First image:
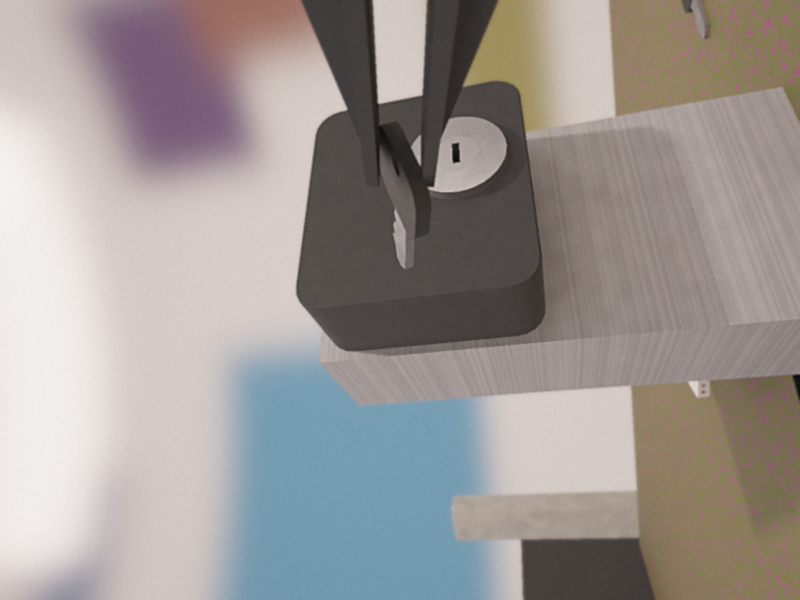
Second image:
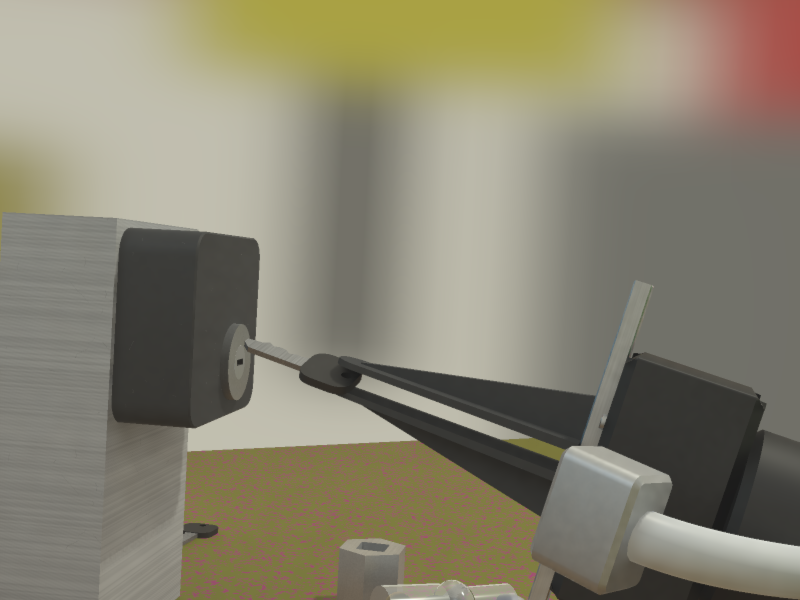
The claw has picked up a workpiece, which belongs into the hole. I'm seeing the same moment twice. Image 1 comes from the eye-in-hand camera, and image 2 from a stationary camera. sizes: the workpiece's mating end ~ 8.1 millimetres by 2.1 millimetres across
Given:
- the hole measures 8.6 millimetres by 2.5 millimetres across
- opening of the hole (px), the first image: (455, 152)
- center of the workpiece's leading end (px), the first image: (402, 259)
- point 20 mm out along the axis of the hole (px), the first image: (444, 103)
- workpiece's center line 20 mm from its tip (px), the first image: (403, 219)
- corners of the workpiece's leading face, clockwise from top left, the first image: (397, 256), (404, 253), (408, 262), (400, 264)
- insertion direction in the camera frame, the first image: [0.25, 0.48, 0.84]
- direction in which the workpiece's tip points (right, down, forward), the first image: [0.00, 0.37, 0.93]
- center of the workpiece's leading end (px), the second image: (246, 342)
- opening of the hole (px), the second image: (239, 362)
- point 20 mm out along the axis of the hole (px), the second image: (287, 365)
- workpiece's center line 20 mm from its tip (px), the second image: (295, 360)
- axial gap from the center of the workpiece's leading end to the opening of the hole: 16.4 mm
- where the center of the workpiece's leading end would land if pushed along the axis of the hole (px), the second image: (202, 339)
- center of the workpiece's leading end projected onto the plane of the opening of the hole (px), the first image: (417, 291)

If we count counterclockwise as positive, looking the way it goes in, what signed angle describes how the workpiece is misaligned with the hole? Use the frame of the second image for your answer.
21°

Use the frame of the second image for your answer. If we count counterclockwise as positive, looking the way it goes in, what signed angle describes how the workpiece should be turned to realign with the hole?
-21°

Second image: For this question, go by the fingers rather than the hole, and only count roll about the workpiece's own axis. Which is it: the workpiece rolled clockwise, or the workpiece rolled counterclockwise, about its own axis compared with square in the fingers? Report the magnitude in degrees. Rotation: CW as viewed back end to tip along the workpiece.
21 deg counterclockwise

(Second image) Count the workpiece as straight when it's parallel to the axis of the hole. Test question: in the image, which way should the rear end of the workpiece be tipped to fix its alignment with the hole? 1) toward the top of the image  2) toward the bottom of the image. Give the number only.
1

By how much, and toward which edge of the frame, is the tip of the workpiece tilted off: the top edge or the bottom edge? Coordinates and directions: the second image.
15° toward the top edge

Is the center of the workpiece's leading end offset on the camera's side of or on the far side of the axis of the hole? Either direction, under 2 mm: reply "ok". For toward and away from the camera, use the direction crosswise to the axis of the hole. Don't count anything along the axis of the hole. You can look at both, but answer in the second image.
camera's side

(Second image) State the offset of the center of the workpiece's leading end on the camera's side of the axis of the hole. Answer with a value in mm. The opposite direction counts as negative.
49.9

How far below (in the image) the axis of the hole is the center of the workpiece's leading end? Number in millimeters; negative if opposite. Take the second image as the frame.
-7.8

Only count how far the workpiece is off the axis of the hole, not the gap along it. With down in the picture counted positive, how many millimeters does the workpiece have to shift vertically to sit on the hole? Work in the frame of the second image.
7.8 mm

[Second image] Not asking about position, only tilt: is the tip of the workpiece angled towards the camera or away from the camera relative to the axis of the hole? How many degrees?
7 deg away

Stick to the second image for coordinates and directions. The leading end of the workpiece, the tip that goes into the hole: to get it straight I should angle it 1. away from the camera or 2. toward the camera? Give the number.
2

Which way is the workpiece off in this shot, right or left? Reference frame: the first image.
It's off to the left.
